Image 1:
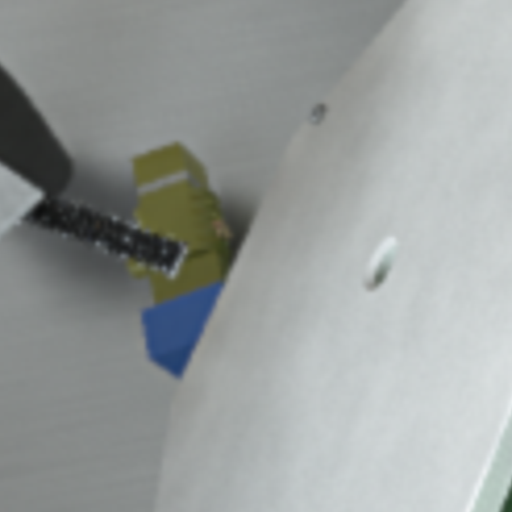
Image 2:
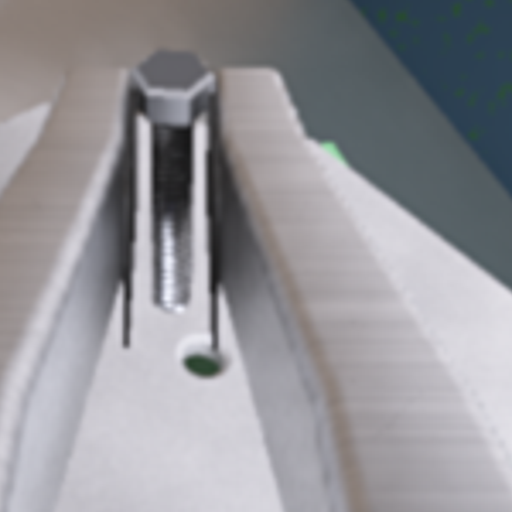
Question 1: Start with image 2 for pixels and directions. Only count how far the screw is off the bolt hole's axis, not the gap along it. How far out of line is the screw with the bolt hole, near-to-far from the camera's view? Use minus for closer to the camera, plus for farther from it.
-10.9 mm
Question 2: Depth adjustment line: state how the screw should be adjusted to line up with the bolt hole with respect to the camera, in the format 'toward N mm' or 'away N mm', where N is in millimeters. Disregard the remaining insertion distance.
away 10.9 mm
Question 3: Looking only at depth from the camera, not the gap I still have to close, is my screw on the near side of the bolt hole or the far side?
It's on the near side.
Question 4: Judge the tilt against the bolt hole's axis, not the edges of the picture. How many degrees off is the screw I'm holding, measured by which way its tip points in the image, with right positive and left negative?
9°
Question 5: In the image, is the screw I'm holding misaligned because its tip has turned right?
Yes
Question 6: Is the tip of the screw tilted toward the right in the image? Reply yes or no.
yes
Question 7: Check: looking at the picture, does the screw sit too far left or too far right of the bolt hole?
Too far left
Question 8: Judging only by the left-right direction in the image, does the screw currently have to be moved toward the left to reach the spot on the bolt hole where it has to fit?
No
